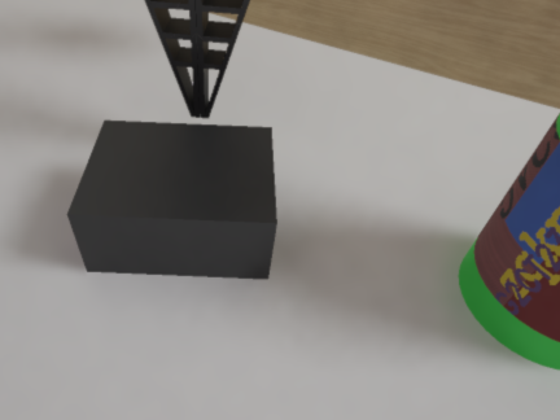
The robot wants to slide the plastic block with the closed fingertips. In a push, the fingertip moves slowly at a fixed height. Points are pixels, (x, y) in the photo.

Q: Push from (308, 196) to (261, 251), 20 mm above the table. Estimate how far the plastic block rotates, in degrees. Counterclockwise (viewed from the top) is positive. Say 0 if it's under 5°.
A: -19
